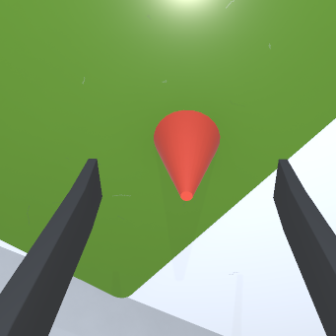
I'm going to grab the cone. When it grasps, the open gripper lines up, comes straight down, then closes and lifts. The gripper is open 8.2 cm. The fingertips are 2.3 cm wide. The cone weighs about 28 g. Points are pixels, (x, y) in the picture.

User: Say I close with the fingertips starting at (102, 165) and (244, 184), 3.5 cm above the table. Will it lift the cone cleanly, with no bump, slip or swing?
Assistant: Yes.
